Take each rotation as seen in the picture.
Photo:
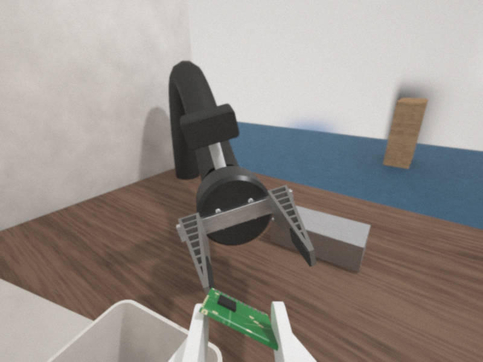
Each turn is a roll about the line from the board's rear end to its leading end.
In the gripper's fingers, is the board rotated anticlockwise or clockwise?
Clockwise
